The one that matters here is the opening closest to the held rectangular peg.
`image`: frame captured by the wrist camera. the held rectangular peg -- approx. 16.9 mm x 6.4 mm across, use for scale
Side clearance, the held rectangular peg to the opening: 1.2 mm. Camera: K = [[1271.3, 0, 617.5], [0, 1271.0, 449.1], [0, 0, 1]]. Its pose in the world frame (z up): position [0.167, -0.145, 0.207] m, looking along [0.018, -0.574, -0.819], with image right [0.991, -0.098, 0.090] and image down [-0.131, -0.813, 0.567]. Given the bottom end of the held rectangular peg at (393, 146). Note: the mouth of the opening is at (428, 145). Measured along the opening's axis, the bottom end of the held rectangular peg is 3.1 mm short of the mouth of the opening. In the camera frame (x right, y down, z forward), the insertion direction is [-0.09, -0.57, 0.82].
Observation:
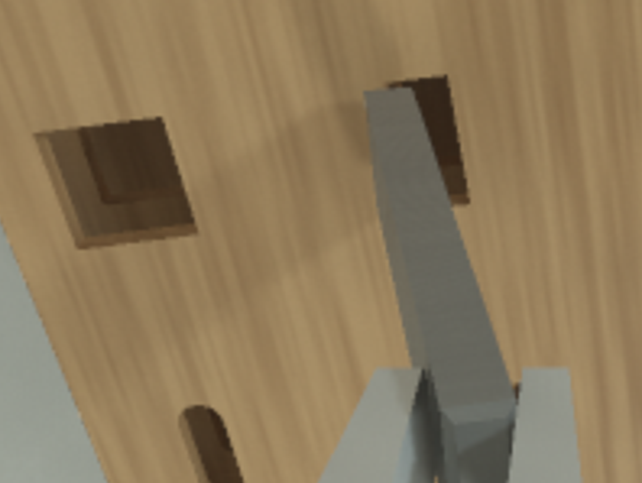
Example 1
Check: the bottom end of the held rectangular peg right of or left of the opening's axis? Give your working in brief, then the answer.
Tip at (393, 146), opening at (428, 145)
Gap along the axis ≈ 3.1 mm
Pushed straight in, it lands at (394, 138)
Its miss has a component of 34.9 px left
Scale that way ≈ 7.22 px/mm
Offset = 34.9 / 7.22 = 4.8 mm
Answer: left
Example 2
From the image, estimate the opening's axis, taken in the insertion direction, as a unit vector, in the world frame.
[0.00, 0.00, -1.00]
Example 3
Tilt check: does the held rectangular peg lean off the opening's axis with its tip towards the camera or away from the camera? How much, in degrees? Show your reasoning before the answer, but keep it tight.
If it were straight, the held rectangular peg would be seen about 22° from end-on
It's seen about 21° from end-on
Its tail end leans 22 - 21 = 1° towards the camera, so its tip points away from the camera
Answer: away, 1°
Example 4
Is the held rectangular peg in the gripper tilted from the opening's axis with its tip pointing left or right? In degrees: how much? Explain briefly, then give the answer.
Tip at (393, 146)
50 mm back along its center line: (438, 313)
If it were straight, that would be at (367, 321)
The difference has a component of 69.6 px right
At about 9.51 px/mm, that's 69.6 / 9.51 = 7.3 mm
Its tail end leans asin(7.3 / 50) = 8° that way, so its tip points left
Answer: left, 8°
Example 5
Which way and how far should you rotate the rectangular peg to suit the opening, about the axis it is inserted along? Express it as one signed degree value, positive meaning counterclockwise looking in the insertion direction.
+6°
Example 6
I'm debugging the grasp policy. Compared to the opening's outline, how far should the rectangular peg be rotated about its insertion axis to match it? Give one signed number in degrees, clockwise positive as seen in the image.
-6°
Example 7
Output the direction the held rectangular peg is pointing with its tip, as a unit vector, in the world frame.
[-0.15, 0.01, -0.99]
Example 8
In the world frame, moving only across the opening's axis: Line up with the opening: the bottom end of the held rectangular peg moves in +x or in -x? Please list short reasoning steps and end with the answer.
Move right ≈ 4.8 mm, along [0.96, -0.29, 0.00]
Move away from the camera ≈ 0.3 mm, along [-0.29, -0.96, 0.00]
x: 4.8 × 0.96 + 0.3 × -0.29 = 4.5 mm
Answer: +x
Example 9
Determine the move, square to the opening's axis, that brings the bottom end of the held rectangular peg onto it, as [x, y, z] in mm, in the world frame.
[4.5, -1.7, 0.0]
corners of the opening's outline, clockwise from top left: (383, 83), (447, 74), (470, 204), (410, 212)
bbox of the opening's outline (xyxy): [383, 74, 470, 212]
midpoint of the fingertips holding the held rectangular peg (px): (479, 418)
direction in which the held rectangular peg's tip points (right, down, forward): [-0.24, -0.55, 0.80]
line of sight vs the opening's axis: 21°
